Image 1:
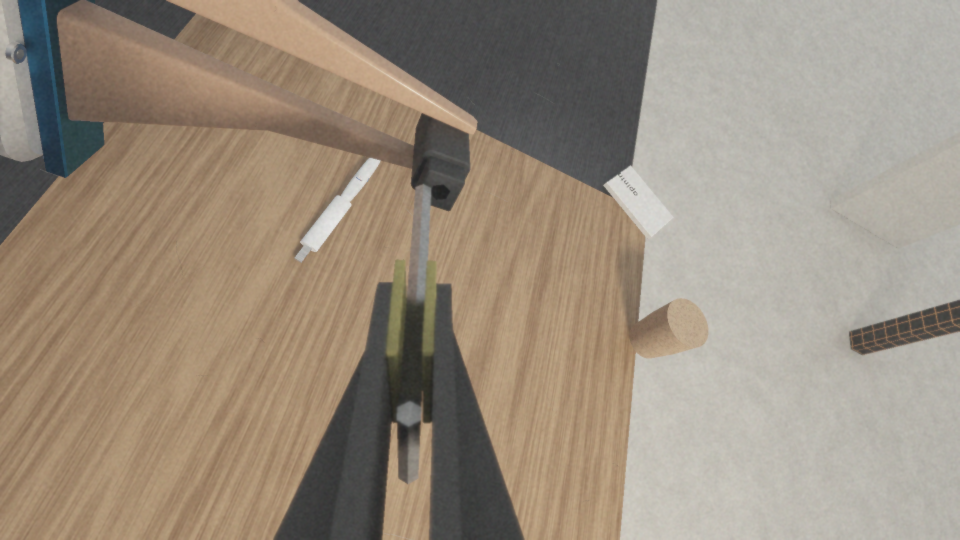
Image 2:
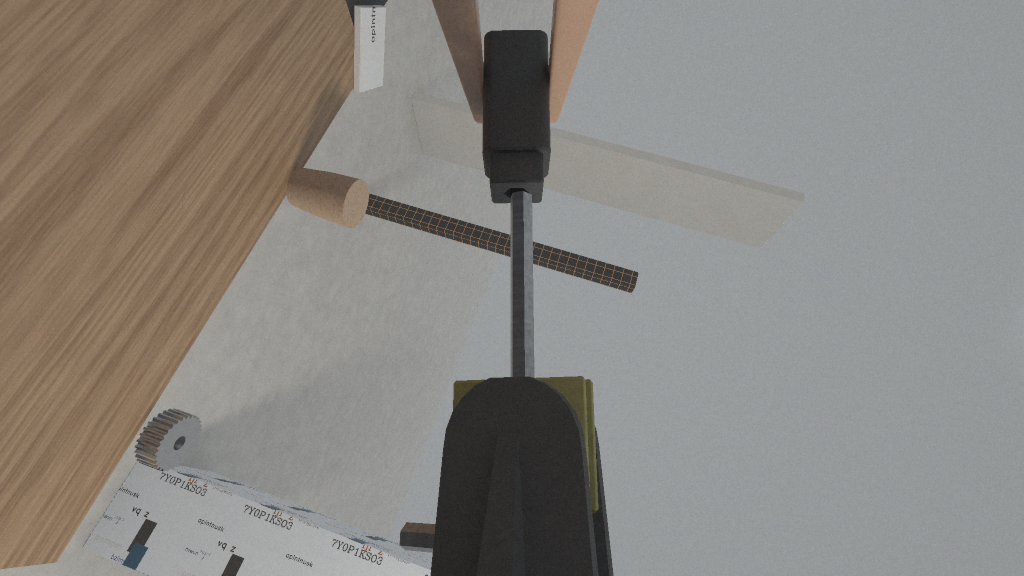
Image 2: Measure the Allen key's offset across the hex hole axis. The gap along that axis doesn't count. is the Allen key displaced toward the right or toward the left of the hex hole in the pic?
toward the right
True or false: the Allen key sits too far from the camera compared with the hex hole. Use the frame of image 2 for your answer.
False
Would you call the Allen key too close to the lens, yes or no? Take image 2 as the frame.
Yes
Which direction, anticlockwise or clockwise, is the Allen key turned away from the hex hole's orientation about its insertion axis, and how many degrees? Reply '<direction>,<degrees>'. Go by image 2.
anticlockwise,19
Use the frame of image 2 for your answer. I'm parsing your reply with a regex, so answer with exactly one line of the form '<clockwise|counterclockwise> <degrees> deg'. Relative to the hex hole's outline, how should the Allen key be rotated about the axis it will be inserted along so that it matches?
clockwise 19 deg
